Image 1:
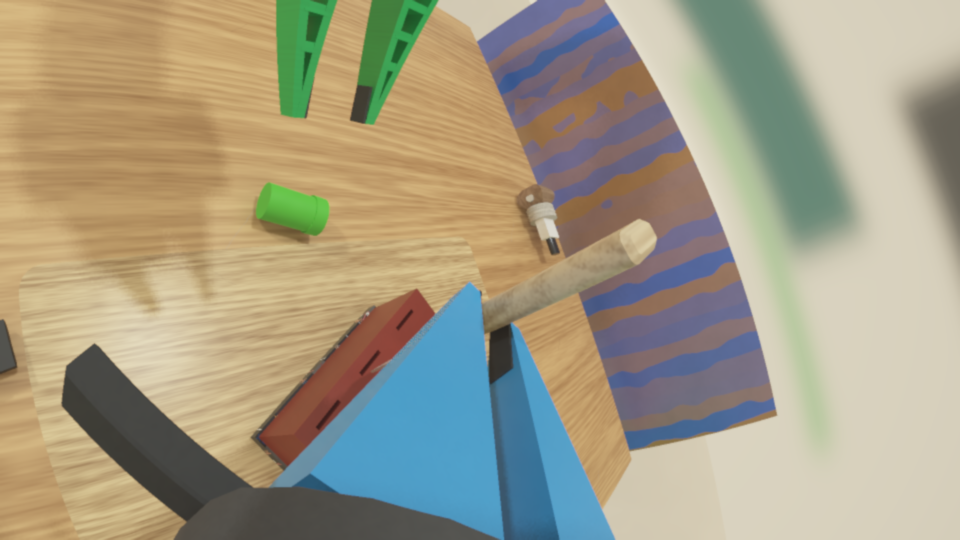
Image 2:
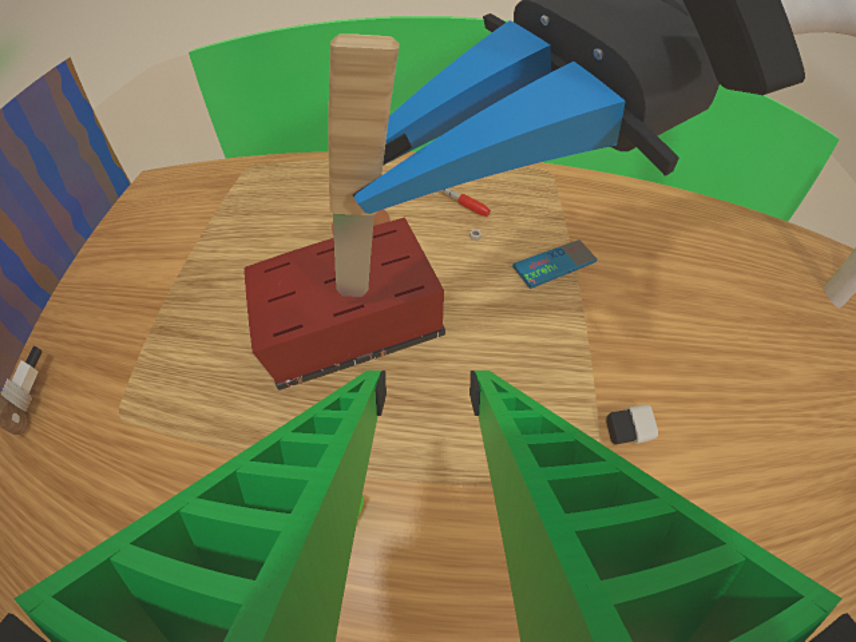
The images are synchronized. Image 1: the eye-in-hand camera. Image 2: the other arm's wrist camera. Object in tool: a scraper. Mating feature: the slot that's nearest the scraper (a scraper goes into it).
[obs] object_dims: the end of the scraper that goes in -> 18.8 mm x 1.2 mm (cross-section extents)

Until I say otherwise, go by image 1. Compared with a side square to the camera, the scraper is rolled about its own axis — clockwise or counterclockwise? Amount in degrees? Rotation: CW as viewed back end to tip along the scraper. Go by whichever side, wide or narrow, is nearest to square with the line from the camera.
5° counterclockwise
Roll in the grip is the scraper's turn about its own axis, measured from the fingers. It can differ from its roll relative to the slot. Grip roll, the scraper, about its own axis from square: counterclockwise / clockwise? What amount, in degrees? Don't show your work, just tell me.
24° clockwise
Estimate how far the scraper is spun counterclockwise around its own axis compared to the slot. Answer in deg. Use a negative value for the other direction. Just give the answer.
-17
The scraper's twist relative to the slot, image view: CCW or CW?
CW
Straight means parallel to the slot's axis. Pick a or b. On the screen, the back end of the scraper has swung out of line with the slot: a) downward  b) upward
b
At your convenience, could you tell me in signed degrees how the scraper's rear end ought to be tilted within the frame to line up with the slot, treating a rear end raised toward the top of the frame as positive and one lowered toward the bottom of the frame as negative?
-4°
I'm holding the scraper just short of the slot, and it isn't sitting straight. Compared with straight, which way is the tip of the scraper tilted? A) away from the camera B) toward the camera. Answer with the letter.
A
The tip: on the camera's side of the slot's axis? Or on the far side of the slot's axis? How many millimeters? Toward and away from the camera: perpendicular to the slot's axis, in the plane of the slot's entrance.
3.4 mm to the camera's side
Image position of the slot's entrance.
[370, 362]
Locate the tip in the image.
[379, 366]
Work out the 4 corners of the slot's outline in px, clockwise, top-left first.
[378, 349], [380, 352], [362, 376], [359, 372]
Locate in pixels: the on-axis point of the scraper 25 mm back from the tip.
[402, 356]
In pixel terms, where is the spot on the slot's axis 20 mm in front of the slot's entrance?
[393, 355]
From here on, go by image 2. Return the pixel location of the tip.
[352, 296]
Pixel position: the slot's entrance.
[348, 310]
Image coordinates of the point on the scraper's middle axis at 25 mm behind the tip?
[352, 272]
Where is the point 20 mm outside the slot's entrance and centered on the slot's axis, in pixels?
[342, 290]
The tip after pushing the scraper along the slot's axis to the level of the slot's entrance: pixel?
[355, 306]
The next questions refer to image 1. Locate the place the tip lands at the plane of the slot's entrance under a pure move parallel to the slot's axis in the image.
[367, 370]
